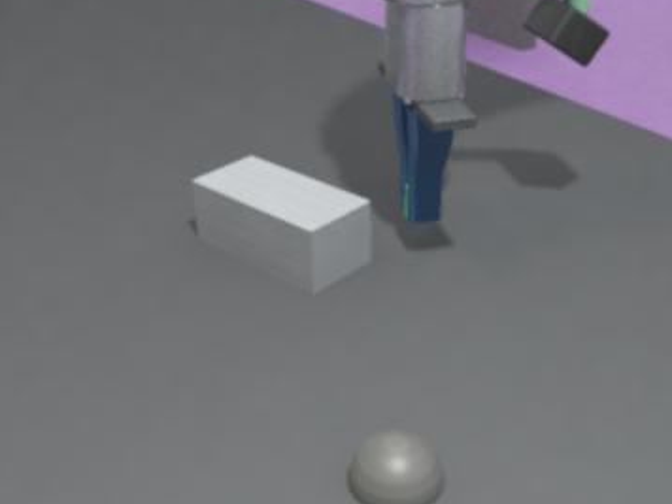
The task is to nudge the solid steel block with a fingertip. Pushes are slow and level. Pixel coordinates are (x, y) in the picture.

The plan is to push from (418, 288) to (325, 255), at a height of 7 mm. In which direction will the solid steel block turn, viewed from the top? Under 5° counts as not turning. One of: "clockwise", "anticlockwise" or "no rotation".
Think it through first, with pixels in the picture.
In the picture, it goes mostly left.
The center of mass is at (280, 220). Projected to the push's height, it's at (281, 239).
The push's line passes through the center of mass.
Pushing left, through the center of mass, slides it with almost no turn.
Answer: no rotation
